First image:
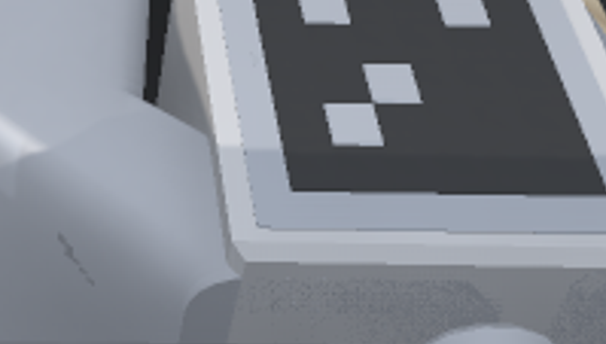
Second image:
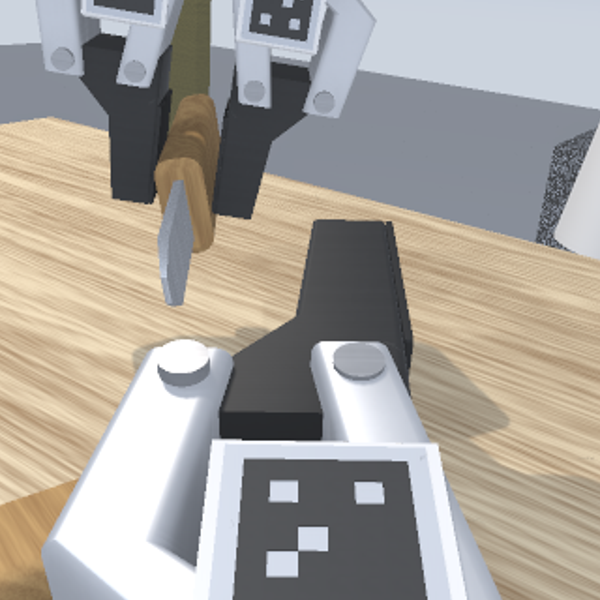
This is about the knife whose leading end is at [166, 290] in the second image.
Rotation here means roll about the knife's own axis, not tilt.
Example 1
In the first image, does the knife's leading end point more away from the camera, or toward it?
Away
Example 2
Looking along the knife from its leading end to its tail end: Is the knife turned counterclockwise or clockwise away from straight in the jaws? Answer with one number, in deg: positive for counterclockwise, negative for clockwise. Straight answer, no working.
+16
